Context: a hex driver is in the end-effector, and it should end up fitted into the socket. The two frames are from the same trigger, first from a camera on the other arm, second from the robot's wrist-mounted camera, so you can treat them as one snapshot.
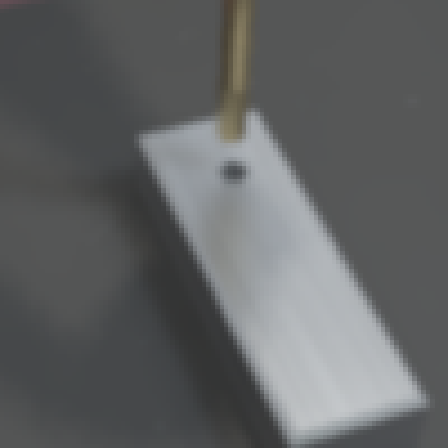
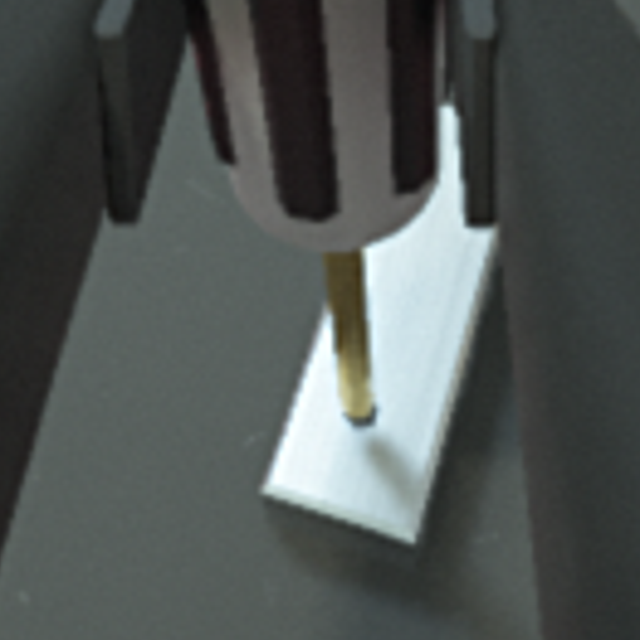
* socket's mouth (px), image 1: (233, 171)
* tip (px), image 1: (230, 135)
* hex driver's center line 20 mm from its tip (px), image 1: (237, 22)
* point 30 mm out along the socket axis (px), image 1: (243, 2)
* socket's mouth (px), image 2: (360, 412)
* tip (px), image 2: (357, 402)
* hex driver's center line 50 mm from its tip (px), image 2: (337, 186)
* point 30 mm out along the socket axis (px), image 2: (350, 301)
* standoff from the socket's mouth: 0.0060 m
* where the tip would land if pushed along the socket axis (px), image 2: (359, 422)
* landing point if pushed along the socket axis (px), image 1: (229, 166)
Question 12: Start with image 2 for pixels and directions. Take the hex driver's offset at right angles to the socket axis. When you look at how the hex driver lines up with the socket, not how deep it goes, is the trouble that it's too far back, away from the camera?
No
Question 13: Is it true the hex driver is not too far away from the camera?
Yes
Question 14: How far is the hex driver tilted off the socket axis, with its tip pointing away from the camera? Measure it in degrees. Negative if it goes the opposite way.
-0.4
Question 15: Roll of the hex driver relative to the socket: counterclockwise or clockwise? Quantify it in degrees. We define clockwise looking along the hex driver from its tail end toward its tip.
Unclear from this view: somewhere between 19.0° clockwise and 13.0° counterclockwise. I'd look again from closer, or from another side.
